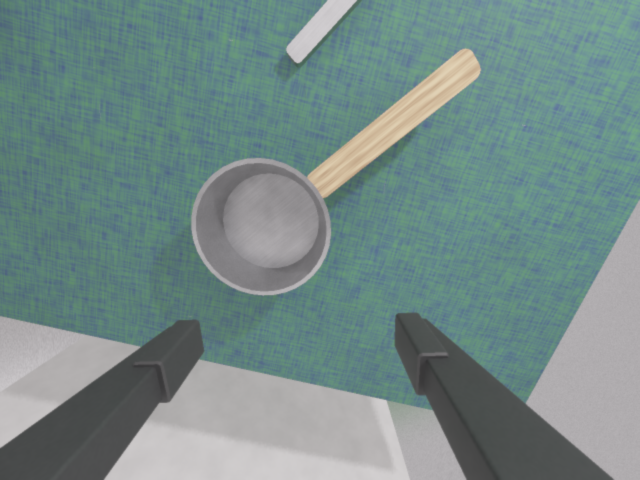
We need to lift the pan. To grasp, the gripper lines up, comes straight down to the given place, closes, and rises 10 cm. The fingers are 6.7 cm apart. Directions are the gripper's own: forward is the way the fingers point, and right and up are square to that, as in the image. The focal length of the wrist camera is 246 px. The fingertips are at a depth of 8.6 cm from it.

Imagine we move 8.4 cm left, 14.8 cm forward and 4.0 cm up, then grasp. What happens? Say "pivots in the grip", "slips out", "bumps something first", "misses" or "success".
pivots in the grip

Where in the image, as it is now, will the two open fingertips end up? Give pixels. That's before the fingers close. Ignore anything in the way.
(180, 199) and (254, 196)

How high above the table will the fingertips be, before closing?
1.3 cm
